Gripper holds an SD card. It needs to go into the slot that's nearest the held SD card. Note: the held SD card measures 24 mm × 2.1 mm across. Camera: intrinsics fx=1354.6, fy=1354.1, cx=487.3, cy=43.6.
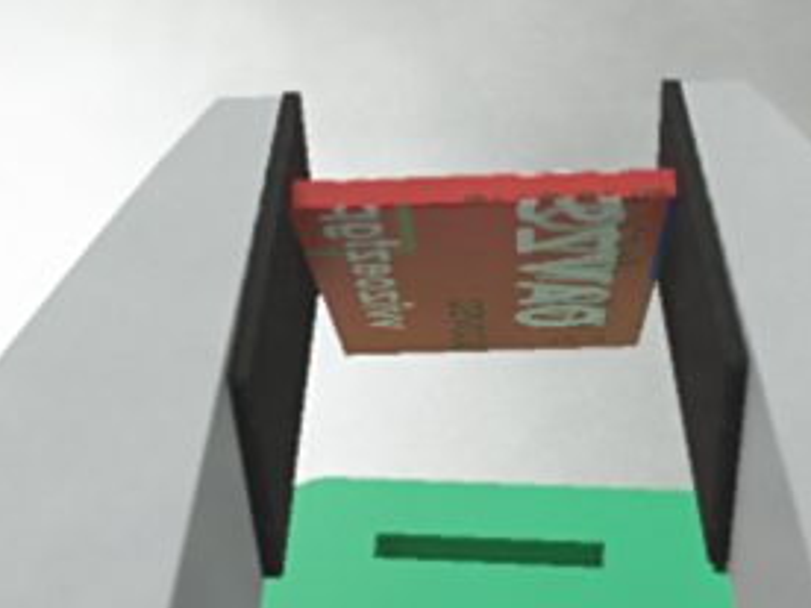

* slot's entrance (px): (488, 550)
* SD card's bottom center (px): (490, 339)
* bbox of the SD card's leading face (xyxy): [344, 322, 637, 357]
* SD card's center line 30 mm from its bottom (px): (484, 201)
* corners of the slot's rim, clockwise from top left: (375, 532), (604, 542), (604, 568), (373, 558)
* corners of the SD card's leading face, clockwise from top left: (345, 332), (635, 322), (637, 347), (344, 357)
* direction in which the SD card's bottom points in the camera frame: [0.01, 0.48, 0.88]
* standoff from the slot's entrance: 44.5 mm
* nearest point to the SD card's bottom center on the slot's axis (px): (461, 357)
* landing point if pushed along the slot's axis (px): (510, 535)
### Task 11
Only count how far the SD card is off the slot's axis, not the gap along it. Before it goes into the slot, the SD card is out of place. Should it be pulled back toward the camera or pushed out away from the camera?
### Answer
Pulled back
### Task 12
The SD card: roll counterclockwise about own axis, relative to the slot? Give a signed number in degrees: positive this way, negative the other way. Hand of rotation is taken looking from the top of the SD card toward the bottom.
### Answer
5
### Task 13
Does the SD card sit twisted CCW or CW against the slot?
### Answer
It sits twisted 5° CCW.
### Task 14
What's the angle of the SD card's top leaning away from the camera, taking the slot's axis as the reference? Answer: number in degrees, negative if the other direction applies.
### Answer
-11
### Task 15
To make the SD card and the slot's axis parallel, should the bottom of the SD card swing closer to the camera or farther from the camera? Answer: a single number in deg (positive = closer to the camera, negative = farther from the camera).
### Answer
11
